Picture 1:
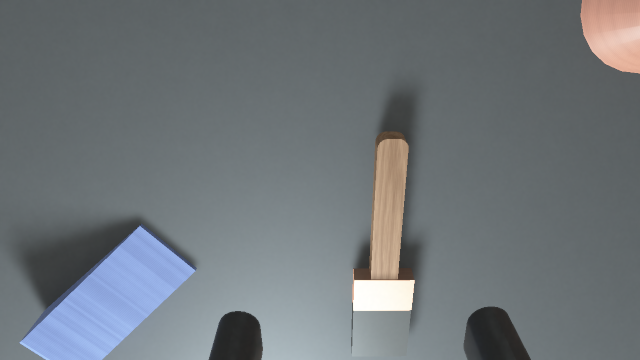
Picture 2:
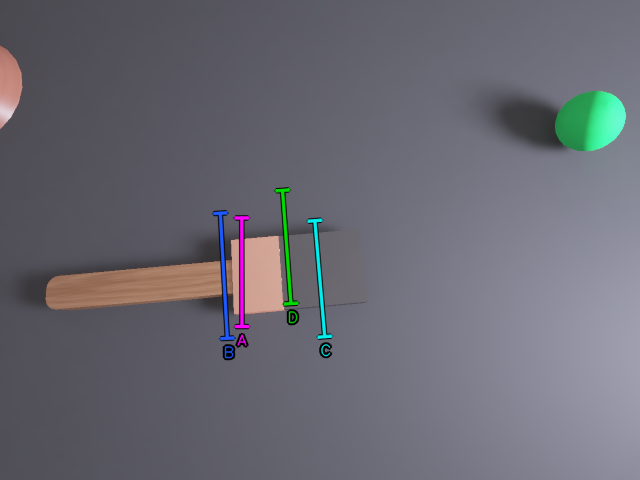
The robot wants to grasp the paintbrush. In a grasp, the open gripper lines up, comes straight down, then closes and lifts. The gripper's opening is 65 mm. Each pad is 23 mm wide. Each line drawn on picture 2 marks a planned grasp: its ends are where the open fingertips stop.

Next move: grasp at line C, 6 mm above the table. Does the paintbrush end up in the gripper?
Yes.
